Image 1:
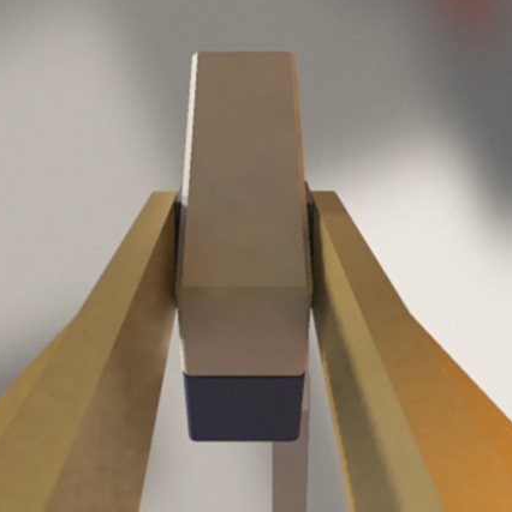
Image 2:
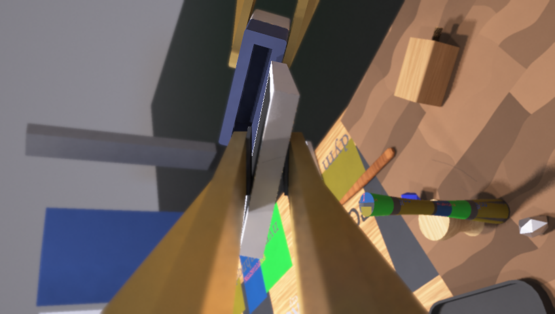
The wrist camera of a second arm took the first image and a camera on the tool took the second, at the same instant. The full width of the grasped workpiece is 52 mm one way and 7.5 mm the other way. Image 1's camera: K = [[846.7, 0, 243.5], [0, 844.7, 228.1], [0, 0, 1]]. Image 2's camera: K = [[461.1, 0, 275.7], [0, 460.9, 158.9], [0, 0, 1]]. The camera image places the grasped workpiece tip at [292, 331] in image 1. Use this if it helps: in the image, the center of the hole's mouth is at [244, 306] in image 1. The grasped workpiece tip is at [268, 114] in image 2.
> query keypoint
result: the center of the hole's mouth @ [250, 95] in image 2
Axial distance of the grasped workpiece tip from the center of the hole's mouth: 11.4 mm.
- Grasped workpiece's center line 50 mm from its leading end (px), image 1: [290, 485]
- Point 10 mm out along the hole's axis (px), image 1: [244, 334]
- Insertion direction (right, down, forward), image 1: [0.00, -0.70, -0.71]
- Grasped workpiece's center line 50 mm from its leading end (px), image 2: [267, 138]
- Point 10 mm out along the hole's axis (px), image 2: [248, 103]
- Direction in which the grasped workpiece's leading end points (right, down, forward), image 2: [-0.02, -0.29, 0.96]
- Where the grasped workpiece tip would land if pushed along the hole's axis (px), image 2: [270, 104]
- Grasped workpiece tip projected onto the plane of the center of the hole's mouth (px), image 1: [294, 299]

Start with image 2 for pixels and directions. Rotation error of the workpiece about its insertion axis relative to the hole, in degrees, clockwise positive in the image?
-3.4

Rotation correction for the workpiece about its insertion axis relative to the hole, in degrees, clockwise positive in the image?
+3.4

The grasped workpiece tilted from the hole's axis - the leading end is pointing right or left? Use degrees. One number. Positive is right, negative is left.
-1.3

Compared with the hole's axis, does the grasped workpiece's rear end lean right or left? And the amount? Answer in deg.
Right, 1.3°

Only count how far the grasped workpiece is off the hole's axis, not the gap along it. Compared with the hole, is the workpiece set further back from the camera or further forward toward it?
Further back

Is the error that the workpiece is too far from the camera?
Yes

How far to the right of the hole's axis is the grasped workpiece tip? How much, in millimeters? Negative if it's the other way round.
11

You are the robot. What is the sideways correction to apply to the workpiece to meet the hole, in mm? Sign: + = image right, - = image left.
-11 mm

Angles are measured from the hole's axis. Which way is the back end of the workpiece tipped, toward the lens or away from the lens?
Toward the lens

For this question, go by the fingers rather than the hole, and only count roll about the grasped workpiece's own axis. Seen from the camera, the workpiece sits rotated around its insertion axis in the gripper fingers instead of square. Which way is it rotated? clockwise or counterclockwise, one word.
clockwise

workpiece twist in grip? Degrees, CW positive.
+11.2°

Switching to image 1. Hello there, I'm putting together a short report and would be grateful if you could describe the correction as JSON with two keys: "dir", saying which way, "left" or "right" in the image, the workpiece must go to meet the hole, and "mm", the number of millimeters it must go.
{"dir": "left", "mm": 11}

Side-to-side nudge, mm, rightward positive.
-11 mm

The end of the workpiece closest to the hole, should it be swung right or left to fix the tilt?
It should be swung right.

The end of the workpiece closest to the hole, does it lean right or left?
It leans left.
